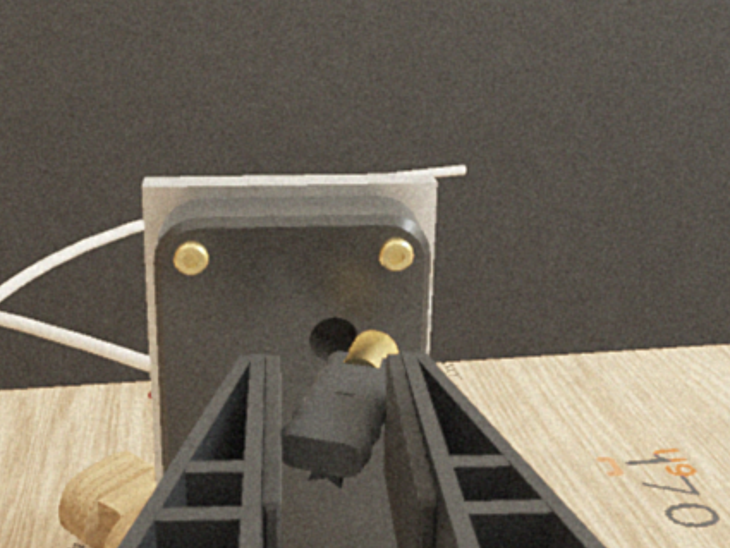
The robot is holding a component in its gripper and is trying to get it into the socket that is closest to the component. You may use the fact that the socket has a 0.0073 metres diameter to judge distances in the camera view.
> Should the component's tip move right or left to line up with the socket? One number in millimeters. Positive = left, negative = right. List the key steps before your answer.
Leading end at (376, 349), socket at (334, 339)
Gap along the axis ≈ 6.2 mm
Pushed straight in, it lands at (370, 329)
Its miss has a component of 38.3 px right
Scale that way ≈ 6.84 px/mm
Offset = 38.3 / 6.84 = 5.6 mm
Answer: 5.6
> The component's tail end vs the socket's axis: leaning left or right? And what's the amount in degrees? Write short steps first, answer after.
Leading end at (376, 349)
20 mm back along its center line: (339, 418)
If it were straight, that would be at (399, 429)
The difference has a component of 55.8 px left
At about 8.32 px/mm, that's 55.8 / 8.32 = 6.7 mm
Its tail end leans asin(6.7 / 20) = 20° that way, so its leading end points right
Answer: left, 20°
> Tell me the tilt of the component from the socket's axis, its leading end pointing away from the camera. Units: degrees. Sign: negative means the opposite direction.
8
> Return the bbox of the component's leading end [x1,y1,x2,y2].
[357, 331, 395, 367]
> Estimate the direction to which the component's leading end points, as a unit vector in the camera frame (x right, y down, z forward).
[0.30, -0.23, 0.93]
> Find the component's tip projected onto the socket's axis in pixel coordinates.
(338, 360)
